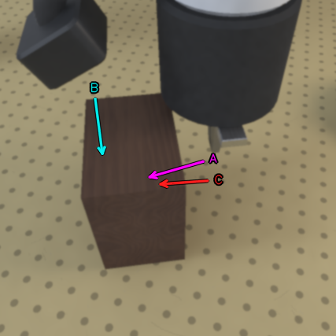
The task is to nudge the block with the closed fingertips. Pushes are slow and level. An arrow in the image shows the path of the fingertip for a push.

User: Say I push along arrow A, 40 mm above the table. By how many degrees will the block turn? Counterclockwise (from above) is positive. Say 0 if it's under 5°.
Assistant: 0
